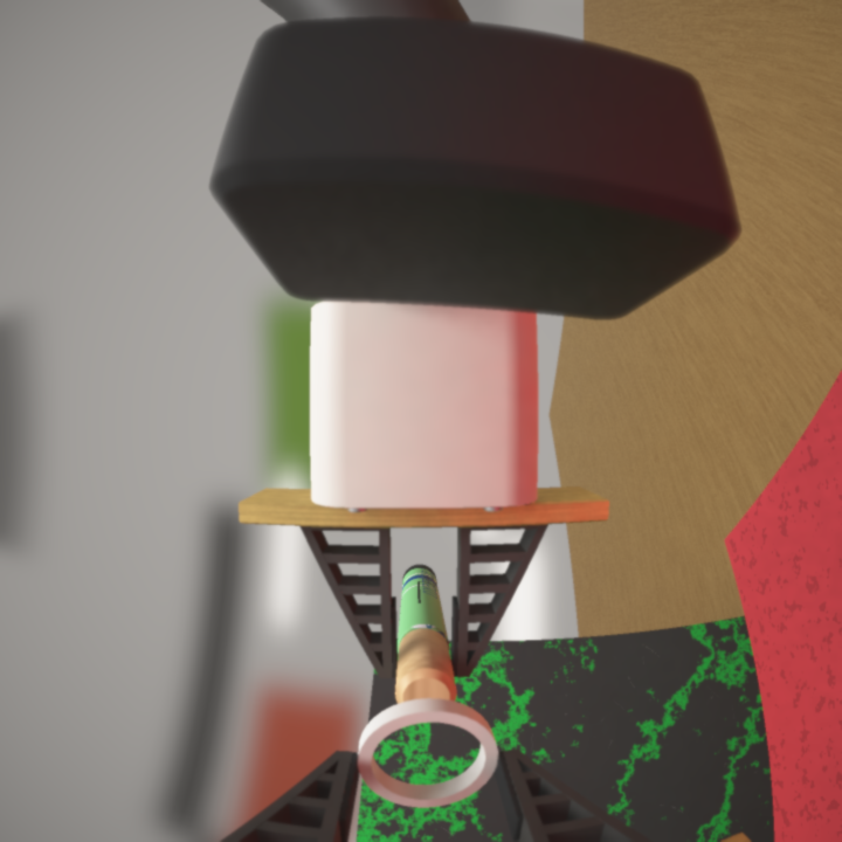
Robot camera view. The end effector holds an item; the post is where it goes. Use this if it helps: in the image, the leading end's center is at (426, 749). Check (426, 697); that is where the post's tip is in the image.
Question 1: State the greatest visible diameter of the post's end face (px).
47 px
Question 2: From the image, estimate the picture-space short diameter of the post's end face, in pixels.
38 px
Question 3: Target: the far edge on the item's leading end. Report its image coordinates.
(429, 792)
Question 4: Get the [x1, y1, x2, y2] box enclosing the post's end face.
[402, 678, 449, 716]
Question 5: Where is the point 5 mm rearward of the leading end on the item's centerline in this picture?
(428, 761)
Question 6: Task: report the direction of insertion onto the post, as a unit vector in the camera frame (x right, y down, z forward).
[-0.02, 0.09, 1.00]
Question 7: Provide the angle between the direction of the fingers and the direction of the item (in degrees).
5°
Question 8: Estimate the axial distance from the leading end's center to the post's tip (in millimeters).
15.5 mm
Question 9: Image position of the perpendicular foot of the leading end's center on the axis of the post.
(428, 727)
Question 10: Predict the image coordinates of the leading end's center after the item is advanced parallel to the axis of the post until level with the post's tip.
(425, 717)
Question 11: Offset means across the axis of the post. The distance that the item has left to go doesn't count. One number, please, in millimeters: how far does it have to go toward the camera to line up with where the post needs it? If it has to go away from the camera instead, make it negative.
+6.7 mm
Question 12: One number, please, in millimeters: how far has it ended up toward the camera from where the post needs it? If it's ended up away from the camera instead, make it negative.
-6.7 mm
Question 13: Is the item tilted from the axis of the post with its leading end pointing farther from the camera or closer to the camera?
closer
